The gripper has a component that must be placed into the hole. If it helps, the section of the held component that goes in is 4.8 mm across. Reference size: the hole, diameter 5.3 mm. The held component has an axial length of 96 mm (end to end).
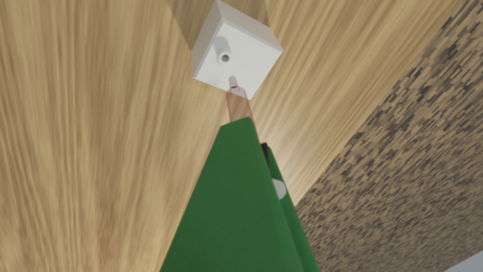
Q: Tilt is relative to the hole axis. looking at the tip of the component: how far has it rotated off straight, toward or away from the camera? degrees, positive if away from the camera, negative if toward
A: +4°
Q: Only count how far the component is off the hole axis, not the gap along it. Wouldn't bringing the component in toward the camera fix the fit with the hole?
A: No
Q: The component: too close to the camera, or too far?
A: Too close
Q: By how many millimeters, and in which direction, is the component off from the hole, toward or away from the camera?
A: 2 mm toward the camera
